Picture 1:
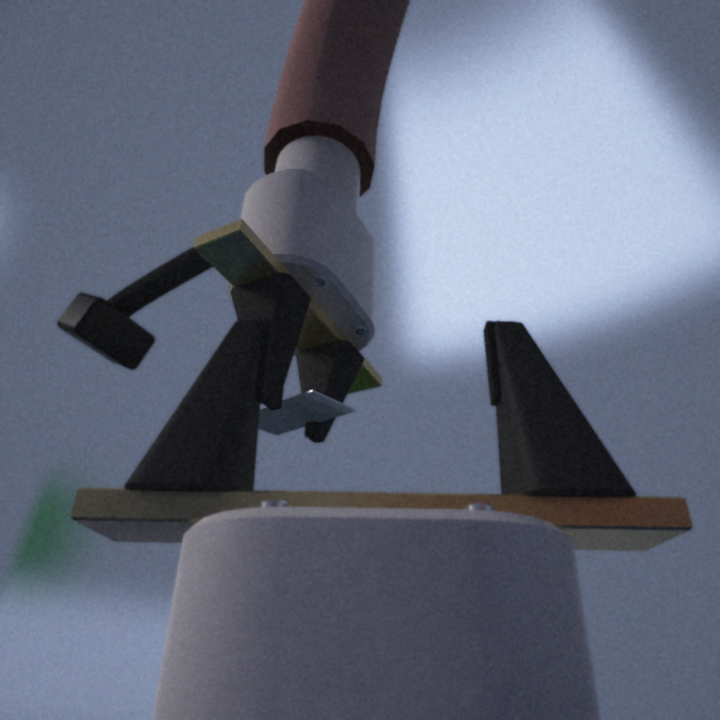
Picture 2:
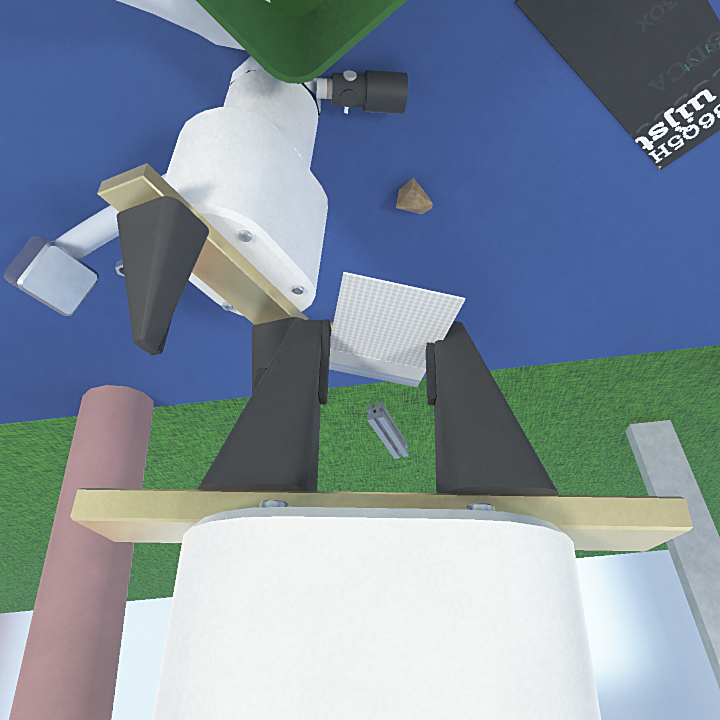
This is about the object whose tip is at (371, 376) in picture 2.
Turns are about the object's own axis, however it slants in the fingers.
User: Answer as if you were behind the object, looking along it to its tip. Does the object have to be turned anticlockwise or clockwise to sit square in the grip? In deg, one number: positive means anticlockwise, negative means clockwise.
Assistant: 8

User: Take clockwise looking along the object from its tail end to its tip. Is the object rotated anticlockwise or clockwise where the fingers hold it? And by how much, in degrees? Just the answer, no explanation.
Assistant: 8° clockwise

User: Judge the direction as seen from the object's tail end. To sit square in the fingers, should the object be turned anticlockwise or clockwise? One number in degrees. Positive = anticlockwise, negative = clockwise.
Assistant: 8
